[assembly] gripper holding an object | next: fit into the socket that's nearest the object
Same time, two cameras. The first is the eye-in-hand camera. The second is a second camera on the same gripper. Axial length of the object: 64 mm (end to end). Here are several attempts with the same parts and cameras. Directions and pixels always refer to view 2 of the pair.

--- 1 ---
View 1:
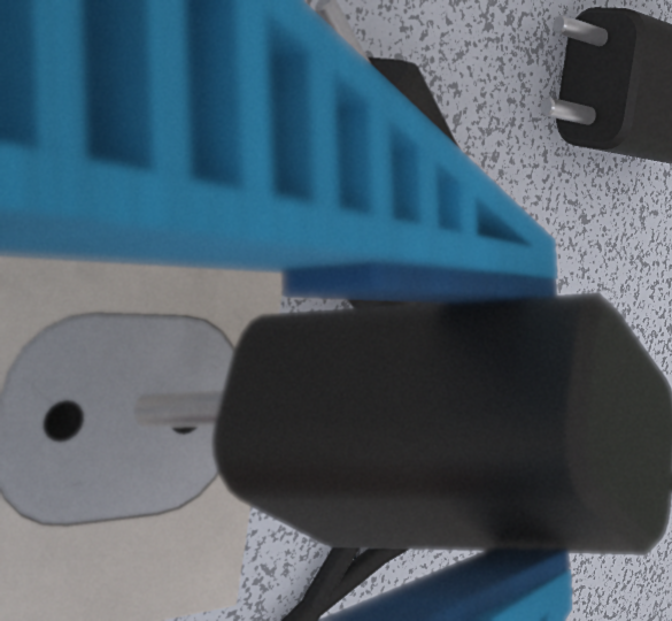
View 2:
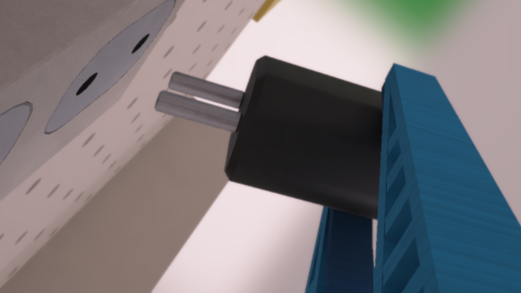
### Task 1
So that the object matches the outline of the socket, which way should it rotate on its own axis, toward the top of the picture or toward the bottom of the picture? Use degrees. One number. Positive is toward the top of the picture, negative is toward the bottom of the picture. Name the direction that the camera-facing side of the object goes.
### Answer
-25

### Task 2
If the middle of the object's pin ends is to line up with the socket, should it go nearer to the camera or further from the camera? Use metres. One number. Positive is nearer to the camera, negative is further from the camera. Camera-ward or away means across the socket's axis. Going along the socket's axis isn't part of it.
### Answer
0.002

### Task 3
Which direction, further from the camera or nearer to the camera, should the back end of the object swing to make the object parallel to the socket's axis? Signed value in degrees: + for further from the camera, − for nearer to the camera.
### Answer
-2

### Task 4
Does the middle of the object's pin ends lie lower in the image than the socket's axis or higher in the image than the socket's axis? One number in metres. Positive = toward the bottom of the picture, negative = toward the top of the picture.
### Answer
-0.002
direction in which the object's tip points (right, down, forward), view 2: [-0.92, -0.31, -0.23]

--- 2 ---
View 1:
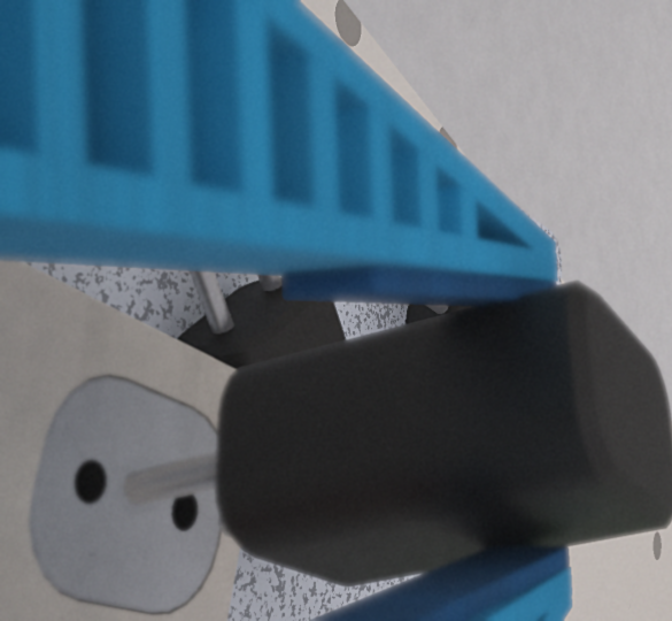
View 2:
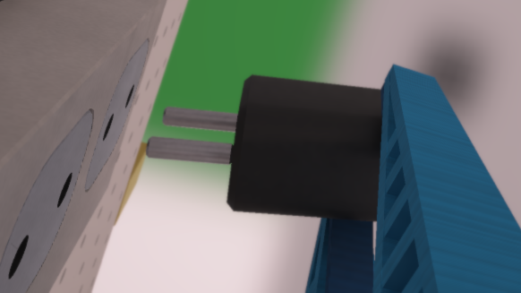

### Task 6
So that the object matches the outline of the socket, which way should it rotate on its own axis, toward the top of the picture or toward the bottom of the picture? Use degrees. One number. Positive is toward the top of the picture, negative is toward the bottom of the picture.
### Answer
-2

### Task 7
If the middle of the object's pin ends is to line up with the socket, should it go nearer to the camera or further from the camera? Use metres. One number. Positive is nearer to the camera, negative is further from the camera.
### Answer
-0.001

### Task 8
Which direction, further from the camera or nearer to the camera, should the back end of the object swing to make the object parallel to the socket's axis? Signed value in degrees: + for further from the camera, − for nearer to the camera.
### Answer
4

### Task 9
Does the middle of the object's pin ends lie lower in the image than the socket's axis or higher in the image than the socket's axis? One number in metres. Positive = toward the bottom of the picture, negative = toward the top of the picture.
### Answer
0.002
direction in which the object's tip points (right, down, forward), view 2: [-0.97, -0.13, -0.20]

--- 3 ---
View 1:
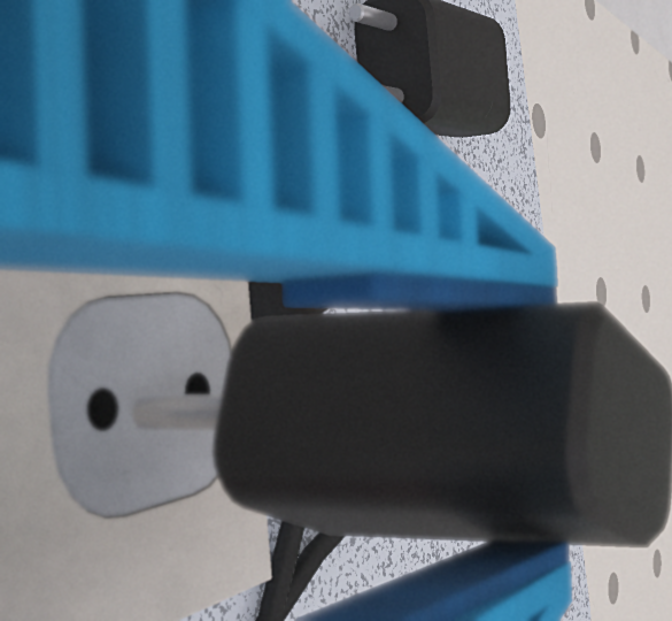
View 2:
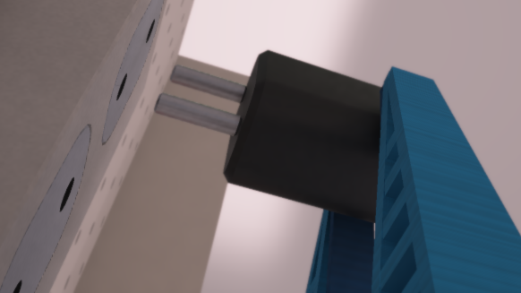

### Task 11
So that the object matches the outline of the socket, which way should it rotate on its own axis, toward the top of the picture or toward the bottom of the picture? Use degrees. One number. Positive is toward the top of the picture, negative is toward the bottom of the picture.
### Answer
-23

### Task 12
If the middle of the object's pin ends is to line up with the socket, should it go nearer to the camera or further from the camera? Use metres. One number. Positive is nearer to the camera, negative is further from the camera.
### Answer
0.002

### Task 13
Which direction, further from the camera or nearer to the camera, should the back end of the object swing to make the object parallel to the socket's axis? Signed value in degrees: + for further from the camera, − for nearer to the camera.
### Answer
-1

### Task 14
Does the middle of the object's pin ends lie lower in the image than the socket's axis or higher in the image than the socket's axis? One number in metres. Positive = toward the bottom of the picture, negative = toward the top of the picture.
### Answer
0.004
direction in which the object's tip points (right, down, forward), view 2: [-0.92, -0.32, -0.24]

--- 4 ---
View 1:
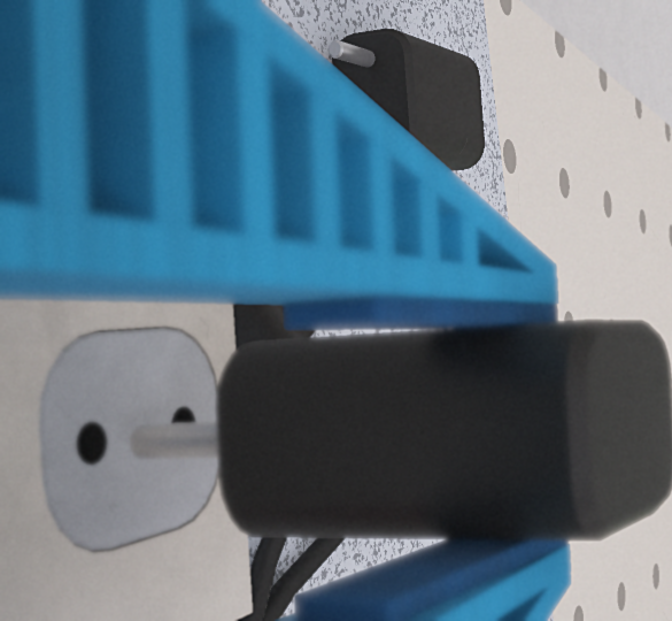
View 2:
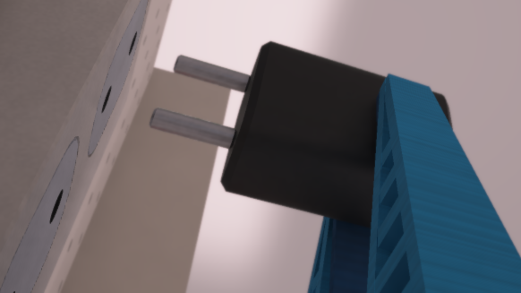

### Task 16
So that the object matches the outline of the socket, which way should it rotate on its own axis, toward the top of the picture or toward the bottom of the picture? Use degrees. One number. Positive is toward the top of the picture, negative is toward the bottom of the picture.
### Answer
-2

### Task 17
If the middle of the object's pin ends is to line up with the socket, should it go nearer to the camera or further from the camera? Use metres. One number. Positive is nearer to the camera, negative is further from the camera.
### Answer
-0.001

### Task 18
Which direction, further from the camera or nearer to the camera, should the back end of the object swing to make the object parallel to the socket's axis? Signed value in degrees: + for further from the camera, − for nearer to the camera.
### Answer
2

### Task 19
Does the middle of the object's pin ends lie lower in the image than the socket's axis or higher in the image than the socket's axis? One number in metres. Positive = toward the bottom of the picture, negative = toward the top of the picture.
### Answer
0.001
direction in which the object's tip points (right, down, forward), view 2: [-0.93, -0.30, -0.23]
